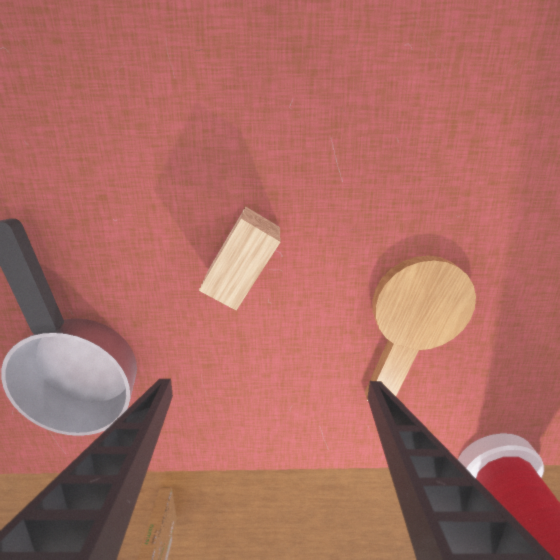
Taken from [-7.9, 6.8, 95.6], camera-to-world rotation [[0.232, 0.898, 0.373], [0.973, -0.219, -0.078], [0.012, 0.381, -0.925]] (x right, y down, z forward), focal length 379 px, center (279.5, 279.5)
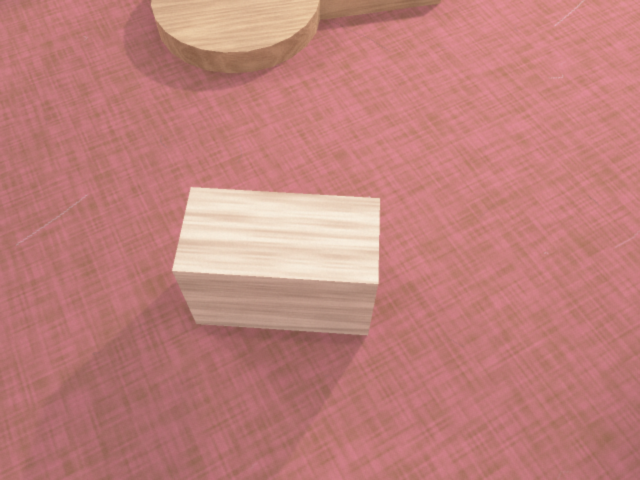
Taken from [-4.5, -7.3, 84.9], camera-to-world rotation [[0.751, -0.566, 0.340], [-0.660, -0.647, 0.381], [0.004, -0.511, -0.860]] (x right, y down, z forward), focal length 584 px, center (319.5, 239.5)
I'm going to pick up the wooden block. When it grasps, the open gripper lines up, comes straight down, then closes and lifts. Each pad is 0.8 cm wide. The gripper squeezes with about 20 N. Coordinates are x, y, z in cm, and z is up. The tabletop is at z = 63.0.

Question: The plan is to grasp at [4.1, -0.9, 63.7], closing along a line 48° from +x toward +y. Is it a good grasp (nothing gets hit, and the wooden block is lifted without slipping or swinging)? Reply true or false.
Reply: true
